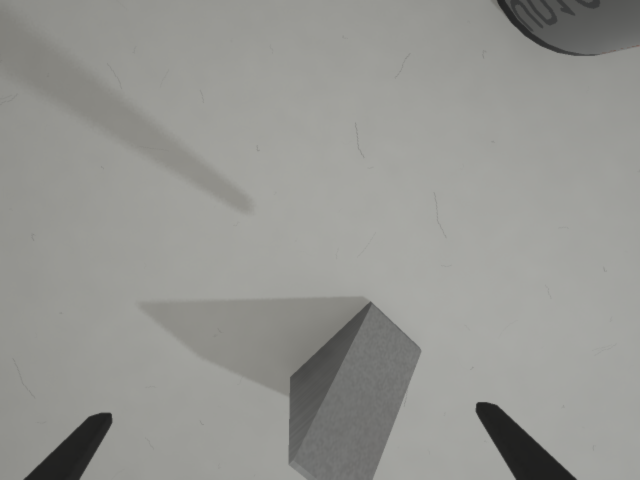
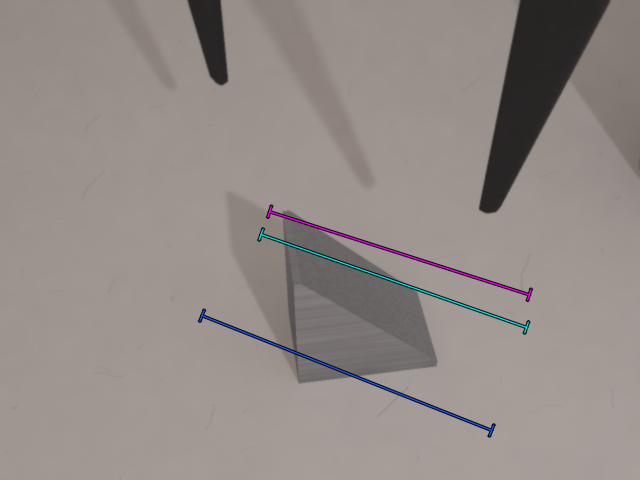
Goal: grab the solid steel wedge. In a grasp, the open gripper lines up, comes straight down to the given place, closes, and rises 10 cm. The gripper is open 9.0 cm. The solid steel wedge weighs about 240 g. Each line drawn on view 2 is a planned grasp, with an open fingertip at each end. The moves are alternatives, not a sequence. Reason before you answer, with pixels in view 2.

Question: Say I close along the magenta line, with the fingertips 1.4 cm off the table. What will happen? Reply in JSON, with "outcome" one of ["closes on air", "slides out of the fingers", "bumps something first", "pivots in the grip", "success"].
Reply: Open fingertips: (269, 211) and (529, 294)
Way in: clear.
Between the pads: nothing. They close 0.9 cm to the side of it.
Answer: {"outcome": "closes on air"}

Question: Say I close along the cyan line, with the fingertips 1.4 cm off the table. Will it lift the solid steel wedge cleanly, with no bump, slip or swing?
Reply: Open fingertips: (261, 234) and (526, 327)
Way in: clear.
The fingers overlap it by 0.8 cm from their tips.
They meet a corner or a slope.
That's too steep for friction to hold.
Answer: No
